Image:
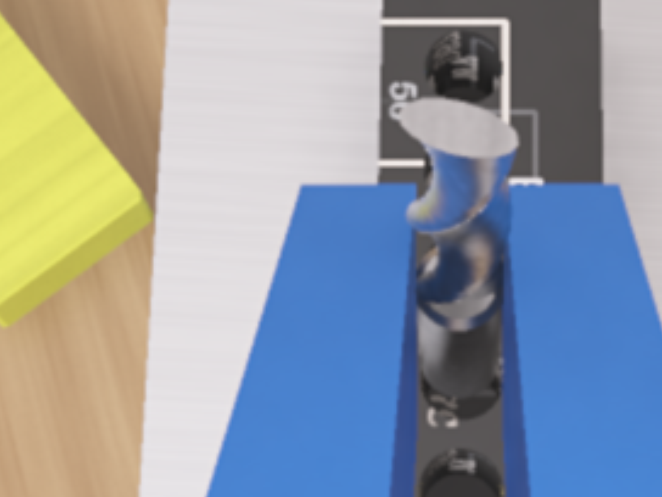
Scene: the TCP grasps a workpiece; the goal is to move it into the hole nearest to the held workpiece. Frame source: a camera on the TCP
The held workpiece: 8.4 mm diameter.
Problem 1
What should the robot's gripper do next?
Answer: It's lined up and straight, so push it straight in.
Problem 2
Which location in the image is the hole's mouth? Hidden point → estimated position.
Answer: [461, 379]
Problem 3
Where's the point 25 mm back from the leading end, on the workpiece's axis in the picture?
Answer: [459, 303]
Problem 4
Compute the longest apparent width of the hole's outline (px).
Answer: 84
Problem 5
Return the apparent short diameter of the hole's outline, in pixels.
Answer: 81
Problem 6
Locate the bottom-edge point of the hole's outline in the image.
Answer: [461, 420]
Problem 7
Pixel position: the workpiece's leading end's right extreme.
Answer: [490, 361]
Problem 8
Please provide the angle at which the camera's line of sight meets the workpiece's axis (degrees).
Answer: 12.8
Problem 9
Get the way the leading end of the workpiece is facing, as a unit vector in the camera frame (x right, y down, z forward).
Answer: [0.00, 0.26, 0.96]
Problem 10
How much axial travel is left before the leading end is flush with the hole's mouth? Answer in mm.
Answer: Hard to tell from nearly end-on: roughly 2 to 22 mm. A side view would settle it.
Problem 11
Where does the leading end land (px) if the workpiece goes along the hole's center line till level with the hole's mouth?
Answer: [459, 379]
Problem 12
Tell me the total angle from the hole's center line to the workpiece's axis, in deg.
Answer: 0.1
